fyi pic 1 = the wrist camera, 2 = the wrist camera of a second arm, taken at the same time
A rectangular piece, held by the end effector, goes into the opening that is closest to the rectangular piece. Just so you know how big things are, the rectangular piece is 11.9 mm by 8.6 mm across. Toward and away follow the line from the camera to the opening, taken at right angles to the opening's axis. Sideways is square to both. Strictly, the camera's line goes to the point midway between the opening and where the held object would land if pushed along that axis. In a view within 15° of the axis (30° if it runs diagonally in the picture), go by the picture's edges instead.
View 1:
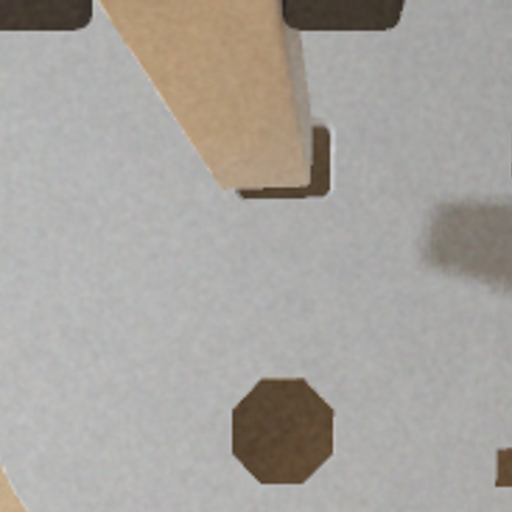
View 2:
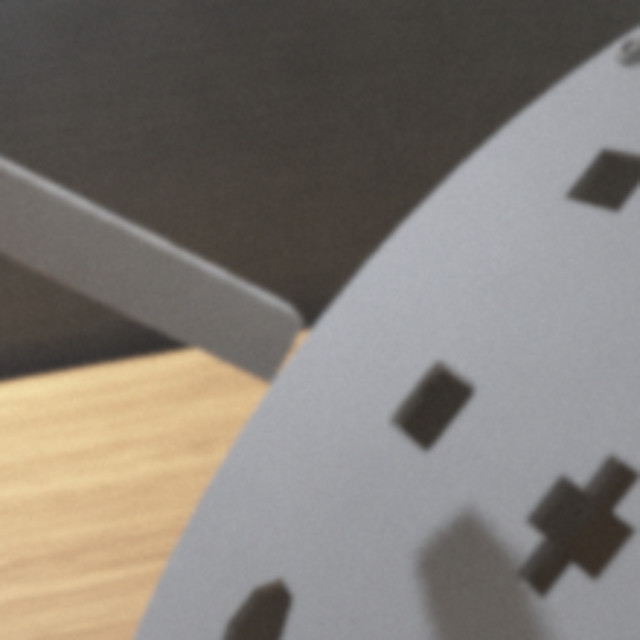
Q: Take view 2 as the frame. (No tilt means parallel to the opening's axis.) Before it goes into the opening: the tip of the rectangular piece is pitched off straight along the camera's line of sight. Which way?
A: Toward the lens

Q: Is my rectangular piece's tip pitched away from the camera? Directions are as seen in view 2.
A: No.

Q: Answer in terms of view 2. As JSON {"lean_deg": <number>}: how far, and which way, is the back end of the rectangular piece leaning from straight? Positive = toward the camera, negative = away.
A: {"lean_deg": -3.8}

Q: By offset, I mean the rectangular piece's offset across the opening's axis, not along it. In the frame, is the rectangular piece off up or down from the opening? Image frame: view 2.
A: down

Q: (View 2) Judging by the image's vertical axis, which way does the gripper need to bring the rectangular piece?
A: Up

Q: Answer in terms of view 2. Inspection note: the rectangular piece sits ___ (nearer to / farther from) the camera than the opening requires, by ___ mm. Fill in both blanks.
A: Farther from, 3.0 mm

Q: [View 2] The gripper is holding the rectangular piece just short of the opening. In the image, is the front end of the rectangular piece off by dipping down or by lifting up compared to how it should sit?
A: up

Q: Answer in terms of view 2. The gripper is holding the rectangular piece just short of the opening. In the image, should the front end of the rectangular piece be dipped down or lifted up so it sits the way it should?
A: down

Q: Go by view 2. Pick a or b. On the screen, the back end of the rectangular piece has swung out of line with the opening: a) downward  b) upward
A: a
